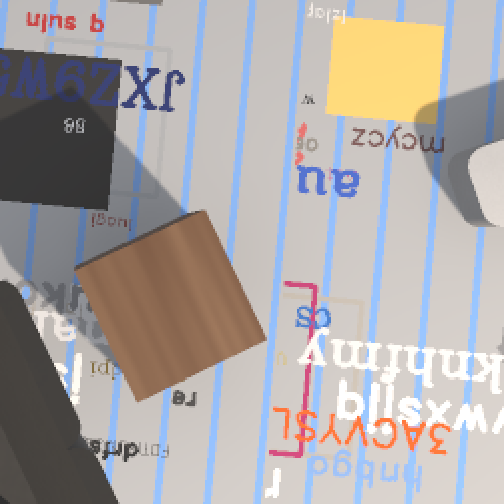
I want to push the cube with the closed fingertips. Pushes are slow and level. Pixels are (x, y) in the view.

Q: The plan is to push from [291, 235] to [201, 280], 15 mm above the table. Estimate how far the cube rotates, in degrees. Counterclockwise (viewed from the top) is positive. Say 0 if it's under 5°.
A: 0
